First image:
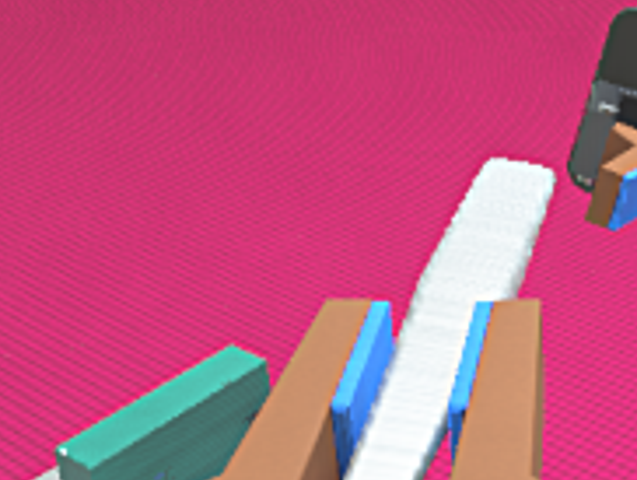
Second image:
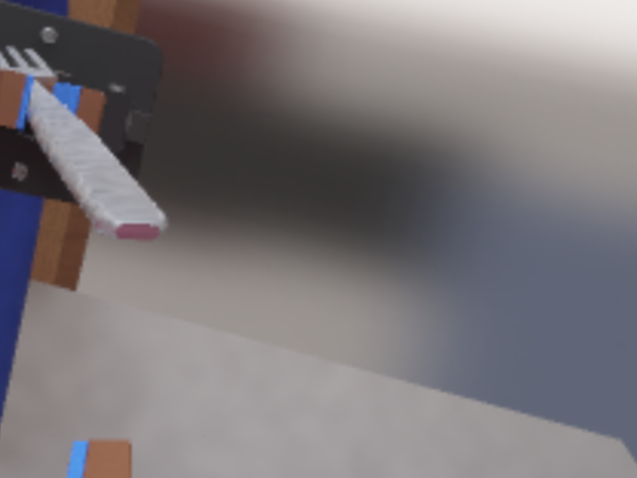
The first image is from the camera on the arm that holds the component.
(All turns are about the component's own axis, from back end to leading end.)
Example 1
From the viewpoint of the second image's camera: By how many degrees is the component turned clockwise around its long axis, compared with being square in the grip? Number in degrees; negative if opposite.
-10
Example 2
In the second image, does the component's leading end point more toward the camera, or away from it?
Toward
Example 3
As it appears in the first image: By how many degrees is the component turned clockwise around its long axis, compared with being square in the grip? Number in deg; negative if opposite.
10
